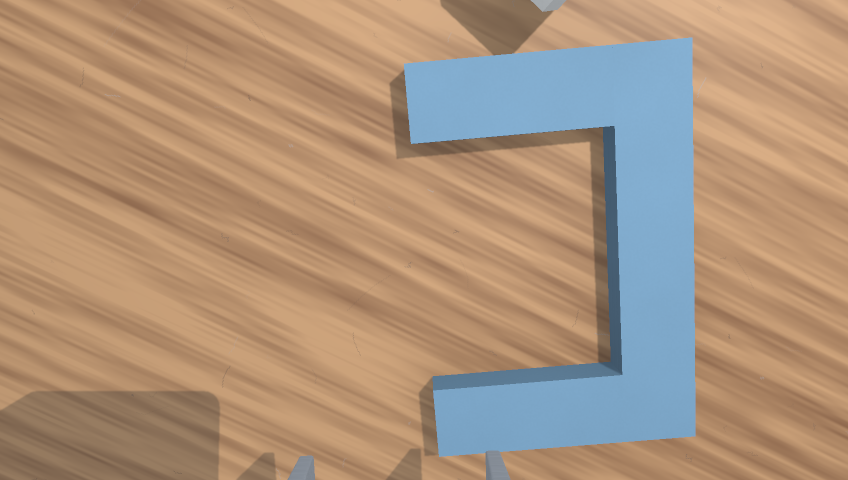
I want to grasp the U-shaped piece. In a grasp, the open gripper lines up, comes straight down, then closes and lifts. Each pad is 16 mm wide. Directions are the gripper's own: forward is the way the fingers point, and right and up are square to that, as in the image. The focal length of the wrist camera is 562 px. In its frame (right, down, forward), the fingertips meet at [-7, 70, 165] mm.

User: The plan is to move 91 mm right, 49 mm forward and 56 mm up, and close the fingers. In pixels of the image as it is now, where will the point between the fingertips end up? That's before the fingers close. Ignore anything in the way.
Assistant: [652, 250]

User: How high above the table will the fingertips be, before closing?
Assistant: 6 mm

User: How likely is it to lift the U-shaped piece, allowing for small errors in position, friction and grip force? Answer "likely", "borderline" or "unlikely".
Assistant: likely

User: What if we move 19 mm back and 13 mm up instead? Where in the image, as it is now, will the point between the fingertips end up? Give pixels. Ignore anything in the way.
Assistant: [395, 474]

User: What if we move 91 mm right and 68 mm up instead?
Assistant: [725, 241]

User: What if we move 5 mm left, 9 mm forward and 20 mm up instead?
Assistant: [383, 400]

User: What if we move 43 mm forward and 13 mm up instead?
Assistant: [404, 377]

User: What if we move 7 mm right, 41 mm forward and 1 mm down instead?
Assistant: [424, 414]

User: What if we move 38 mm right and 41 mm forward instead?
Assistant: [509, 409]
